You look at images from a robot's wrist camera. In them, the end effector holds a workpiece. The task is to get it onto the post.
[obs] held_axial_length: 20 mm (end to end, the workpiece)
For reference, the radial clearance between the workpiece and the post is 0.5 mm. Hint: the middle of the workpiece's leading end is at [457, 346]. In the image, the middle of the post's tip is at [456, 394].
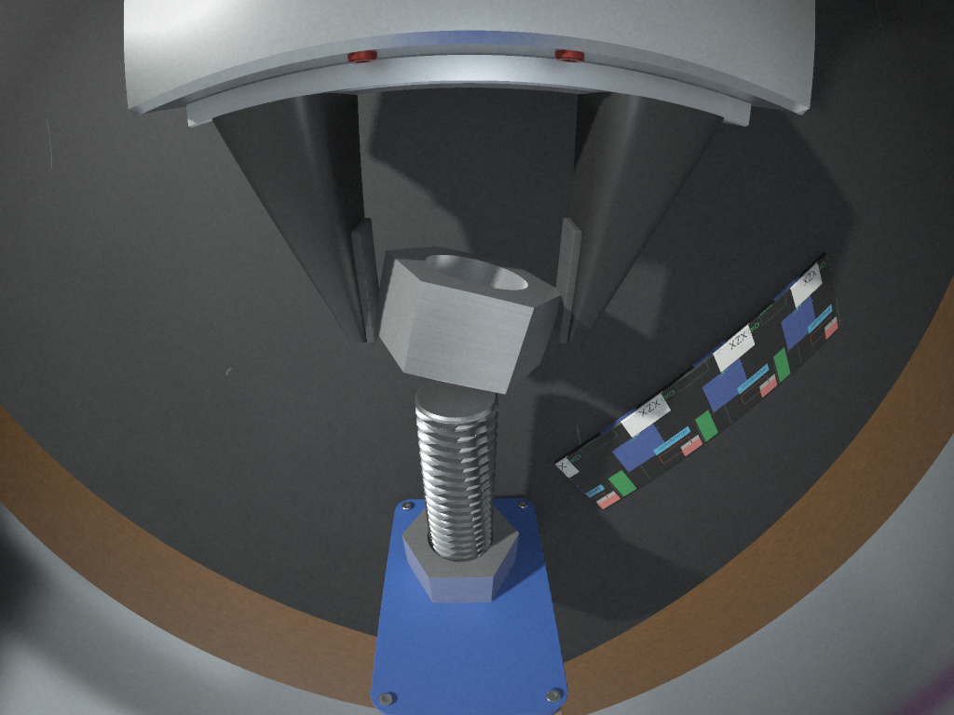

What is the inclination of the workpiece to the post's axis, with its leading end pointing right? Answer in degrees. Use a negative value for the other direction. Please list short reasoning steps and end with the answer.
Leading end at [457, 346]
20 mm back along its center line: [476, 272]
If it were straight, that would be at [456, 270]
The difference has a component of 20.1 px right
At about 4.23 px/mm, that's 20.1 / 4.23 = 4.8 mm
Its back end leans asin(4.8 / 20) = 14° that way, so its leading end points left
Answer: -14
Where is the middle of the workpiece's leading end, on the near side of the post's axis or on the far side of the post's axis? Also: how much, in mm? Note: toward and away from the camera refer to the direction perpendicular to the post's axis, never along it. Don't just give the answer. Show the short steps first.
Leading end at [457, 346], post at [456, 394]
Gap along the axis ≈ 15.2 mm
Pushed straight on, it lands at [458, 396]
Its miss has a component of 2.1 px to the near side
Scale that way ≈ 1.95 px/mm
Offset = 2.1 / 1.95 = 1.1 mm
Answer: 1.1 mm to the near side
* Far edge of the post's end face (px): [455, 375]
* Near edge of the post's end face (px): [456, 417]
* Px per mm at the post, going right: 3.6
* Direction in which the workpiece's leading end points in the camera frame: [-0.24, 0.87, 0.43]
